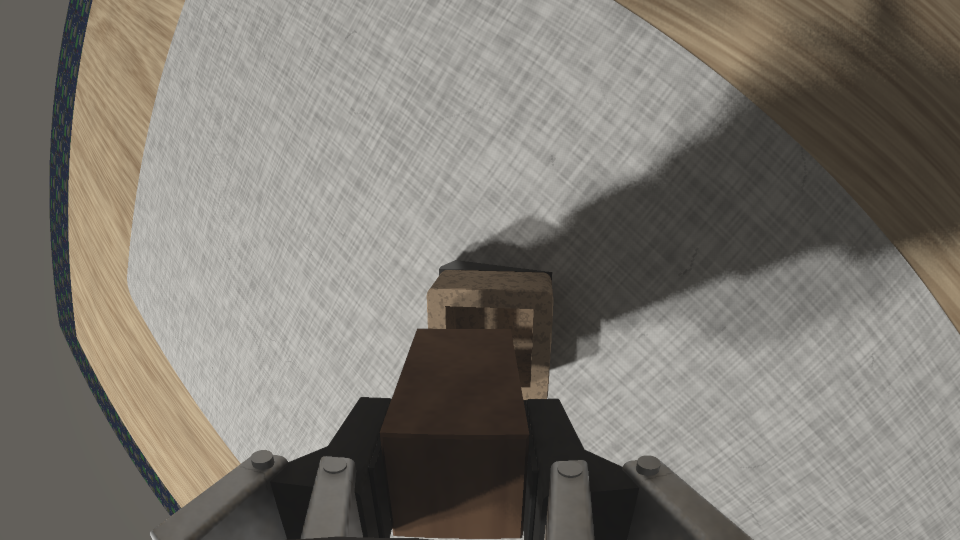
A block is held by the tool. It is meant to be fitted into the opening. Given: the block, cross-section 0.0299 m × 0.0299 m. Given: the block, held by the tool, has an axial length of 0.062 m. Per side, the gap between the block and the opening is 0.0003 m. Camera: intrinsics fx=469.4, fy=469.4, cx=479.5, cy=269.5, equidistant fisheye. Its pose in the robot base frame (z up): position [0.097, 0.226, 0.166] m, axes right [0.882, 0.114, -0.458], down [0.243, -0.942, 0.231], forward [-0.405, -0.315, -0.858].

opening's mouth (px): [488, 348]
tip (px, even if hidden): [464, 370]
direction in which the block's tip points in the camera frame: [0.00, -0.23, 0.97]
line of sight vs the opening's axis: 25.1°
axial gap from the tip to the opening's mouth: 1.36 cm
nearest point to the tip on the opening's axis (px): [484, 365]
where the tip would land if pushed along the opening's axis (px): [469, 353]
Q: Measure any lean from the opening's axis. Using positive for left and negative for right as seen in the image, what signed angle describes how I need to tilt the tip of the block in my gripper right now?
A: -5.9°
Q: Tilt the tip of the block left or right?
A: Right
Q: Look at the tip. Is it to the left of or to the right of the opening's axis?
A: left
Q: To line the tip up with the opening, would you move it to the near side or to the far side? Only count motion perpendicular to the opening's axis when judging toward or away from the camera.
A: near side
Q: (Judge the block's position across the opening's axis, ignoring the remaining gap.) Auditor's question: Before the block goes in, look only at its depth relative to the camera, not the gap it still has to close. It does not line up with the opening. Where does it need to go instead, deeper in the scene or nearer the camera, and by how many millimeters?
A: Nearer the camera, 3.9 mm
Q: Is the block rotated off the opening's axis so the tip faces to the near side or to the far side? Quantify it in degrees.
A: far side, 3.5°
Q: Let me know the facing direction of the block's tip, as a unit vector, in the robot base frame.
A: [-0.45, -0.09, -0.89]
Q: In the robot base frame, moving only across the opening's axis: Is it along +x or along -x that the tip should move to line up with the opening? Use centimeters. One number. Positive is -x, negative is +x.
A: -0.60
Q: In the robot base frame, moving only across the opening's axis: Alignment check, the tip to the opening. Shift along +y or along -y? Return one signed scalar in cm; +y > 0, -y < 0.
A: 0.31
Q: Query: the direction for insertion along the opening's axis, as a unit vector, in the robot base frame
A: [-0.35, -0.05, -0.94]
